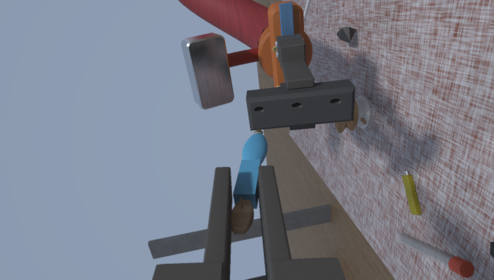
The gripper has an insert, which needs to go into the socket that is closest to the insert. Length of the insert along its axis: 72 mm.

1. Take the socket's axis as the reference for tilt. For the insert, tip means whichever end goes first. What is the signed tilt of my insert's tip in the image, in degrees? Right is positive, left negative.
5°
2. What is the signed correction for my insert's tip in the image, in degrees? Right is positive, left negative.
-5°
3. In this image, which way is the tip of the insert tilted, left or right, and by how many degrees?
Right, 5 degrees
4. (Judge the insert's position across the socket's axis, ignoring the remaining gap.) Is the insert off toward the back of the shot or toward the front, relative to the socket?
Toward the back
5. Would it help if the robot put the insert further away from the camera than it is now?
No
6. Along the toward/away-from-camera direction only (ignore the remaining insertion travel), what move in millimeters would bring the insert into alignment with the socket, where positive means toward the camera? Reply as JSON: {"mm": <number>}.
{"mm": 5.0}
